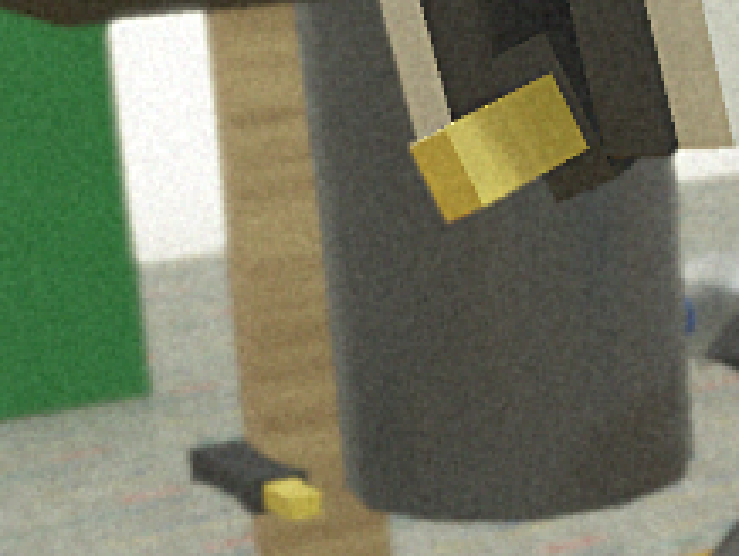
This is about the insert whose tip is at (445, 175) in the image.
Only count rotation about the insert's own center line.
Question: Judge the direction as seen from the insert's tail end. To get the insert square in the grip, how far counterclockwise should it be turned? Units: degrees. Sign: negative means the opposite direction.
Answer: 18
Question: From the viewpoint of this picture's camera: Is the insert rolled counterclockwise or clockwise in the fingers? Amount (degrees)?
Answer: Counterclockwise, 18 degrees
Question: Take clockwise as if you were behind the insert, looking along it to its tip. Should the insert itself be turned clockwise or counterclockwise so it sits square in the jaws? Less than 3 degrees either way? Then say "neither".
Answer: Counterclockwise
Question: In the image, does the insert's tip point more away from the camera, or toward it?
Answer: Toward
